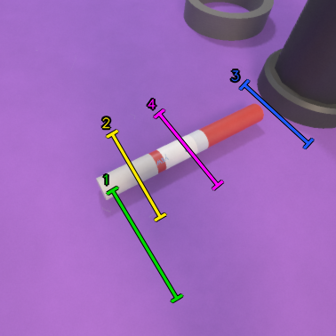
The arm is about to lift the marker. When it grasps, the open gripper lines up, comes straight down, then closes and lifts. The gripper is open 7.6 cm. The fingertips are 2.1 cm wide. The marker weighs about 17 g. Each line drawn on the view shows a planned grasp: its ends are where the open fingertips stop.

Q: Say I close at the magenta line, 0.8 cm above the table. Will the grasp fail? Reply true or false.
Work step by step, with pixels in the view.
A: Open fingertips: (159, 113) and (217, 185)
Way in: clear.
The fingers overlap it by 0.8 cm from their tips.
Width at the pads: 1.5 cm
Once gripped, the pads press on it head-on.
Weight: about 17 g
Center of mass: (186, 147), 0.0 cm horizontally from the middle of where it's gripped
The pads can hold that.
Answer: false
